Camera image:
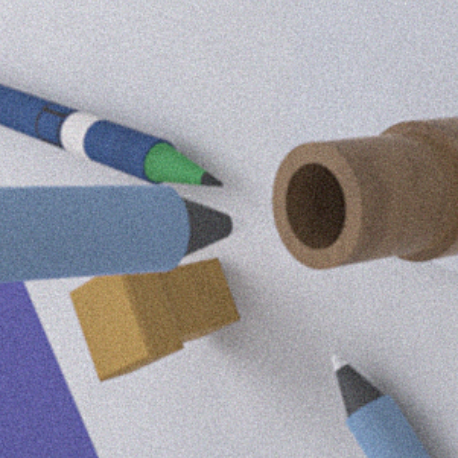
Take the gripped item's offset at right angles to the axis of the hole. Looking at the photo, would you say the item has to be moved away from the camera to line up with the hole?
Yes
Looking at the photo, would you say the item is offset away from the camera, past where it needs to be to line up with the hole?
No
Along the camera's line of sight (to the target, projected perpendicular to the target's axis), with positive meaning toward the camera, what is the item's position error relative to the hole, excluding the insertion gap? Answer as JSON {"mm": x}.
{"mm": 3.0}
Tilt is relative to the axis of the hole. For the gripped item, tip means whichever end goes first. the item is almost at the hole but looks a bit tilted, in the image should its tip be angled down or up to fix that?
its tip should be angled up.
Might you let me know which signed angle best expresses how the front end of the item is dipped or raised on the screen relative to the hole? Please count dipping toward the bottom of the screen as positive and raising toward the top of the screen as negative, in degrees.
+5°
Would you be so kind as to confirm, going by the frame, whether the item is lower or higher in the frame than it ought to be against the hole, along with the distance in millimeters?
Lower, 1.2 mm
